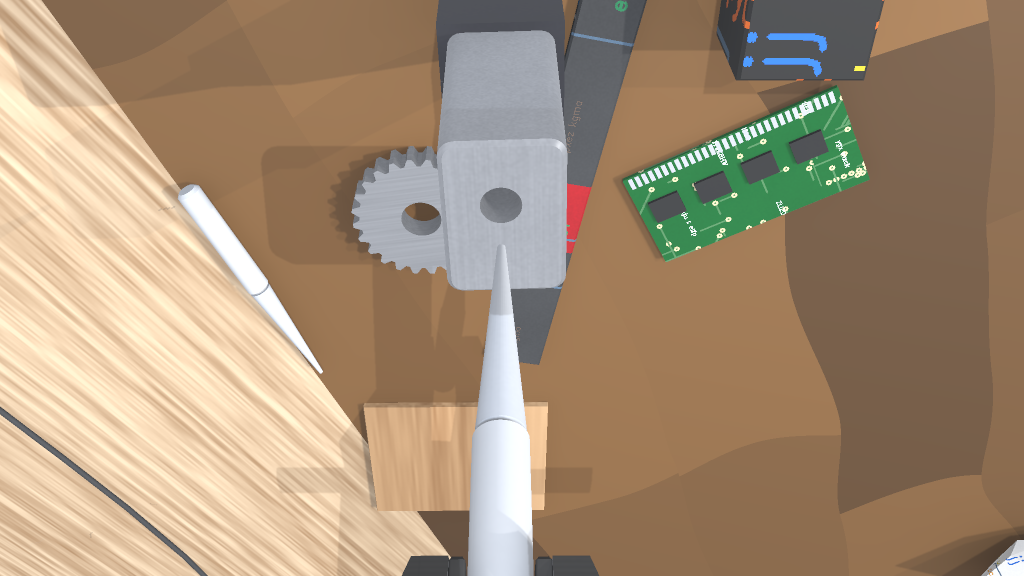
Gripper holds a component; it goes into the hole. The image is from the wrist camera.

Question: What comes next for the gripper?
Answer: It's lined up and straight, so push it straight in.
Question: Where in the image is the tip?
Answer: (501, 247)
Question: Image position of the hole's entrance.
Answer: (501, 205)
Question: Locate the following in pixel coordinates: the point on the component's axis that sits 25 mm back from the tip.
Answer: (501, 359)
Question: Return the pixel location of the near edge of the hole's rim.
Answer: (500, 187)
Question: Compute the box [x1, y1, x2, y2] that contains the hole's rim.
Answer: [479, 187, 522, 222]
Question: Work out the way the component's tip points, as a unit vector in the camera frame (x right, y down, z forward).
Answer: [-0.01, -0.62, 0.78]
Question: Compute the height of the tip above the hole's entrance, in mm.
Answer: 11.5
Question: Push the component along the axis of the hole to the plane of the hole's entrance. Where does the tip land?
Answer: (501, 205)
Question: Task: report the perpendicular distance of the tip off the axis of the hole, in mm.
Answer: 0.0
